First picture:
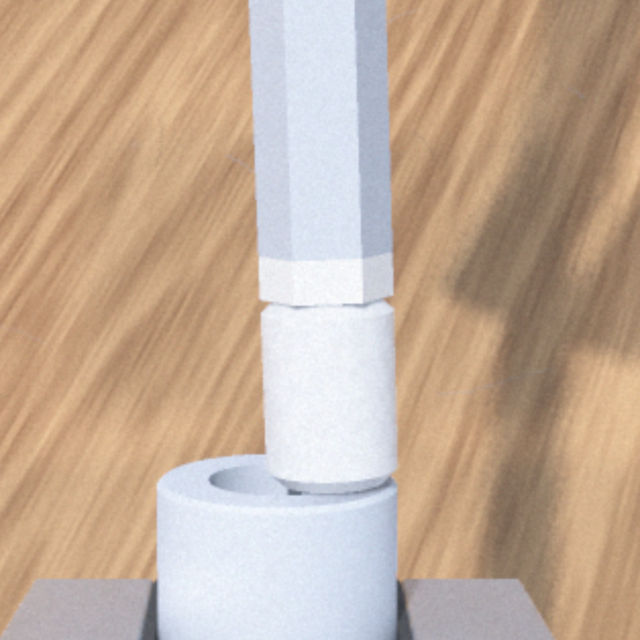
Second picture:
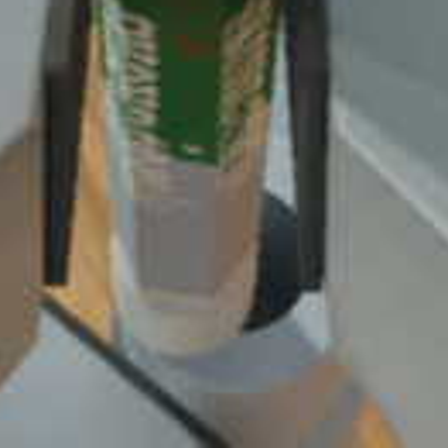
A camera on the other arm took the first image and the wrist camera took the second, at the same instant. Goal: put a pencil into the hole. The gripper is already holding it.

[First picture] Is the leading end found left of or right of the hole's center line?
right
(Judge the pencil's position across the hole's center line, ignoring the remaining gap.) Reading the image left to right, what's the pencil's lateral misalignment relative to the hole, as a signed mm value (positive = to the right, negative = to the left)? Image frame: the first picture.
+4.0 mm
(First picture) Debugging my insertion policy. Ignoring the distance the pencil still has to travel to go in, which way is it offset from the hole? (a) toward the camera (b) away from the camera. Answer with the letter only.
a
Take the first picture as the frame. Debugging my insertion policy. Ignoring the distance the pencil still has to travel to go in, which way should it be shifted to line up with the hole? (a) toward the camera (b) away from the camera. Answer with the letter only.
b
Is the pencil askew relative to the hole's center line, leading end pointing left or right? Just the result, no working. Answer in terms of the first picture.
right
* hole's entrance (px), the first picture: [277, 479]
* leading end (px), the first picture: [332, 481]
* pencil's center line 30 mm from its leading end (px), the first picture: [319, 54]
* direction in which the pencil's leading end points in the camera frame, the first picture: [0.04, 0.99, 0.14]
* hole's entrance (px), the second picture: [238, 257]
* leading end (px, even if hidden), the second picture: [184, 288]
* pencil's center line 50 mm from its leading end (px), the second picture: [186, 63]
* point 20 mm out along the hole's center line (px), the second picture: [236, 186]
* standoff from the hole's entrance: 0.2 mm
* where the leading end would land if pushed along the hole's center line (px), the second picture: [184, 289]
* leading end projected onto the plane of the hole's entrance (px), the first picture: [332, 484]
